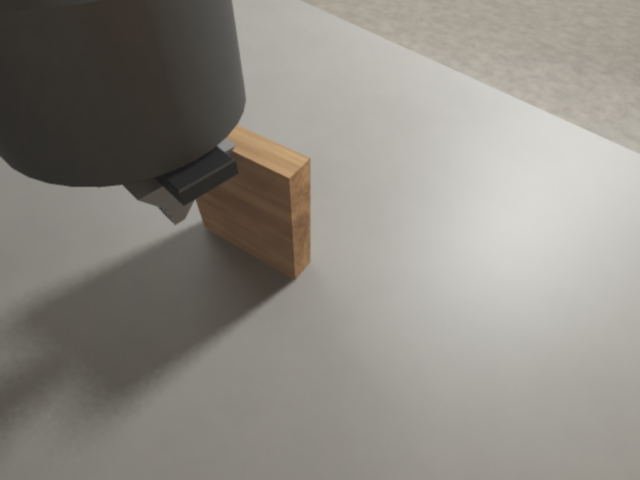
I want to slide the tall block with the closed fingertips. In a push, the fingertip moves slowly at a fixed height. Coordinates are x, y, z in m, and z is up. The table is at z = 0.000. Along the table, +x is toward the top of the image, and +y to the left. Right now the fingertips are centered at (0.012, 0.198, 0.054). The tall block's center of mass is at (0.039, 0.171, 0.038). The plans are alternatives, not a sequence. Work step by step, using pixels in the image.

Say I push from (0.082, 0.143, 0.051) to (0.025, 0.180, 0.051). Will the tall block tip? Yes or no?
Center of mass: (247, 198)
Path: (305, 126) to (219, 201)
The push is 0.051 m up, and the edge of the base is 0.007 m past the center of mass.
Tipping takes table friction over about 0.1, and most tables have more.
Answer: Yes

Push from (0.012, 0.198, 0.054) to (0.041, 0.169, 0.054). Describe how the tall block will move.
Center of mass: (247, 198)
Path: (174, 217) to (247, 172)
The push is 0.054 m up, and the edge of the base is 0.008 m past the center of mass.
Tipping takes table friction over about 0.1, and most tables have more.
Answer: It starts to tip over.
